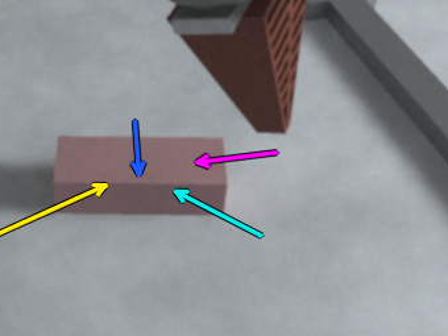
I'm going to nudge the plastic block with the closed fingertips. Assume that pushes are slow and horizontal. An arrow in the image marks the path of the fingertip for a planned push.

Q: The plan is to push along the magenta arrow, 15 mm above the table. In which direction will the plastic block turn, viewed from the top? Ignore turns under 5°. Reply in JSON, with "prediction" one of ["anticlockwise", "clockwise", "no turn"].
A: {"prediction": "no turn"}
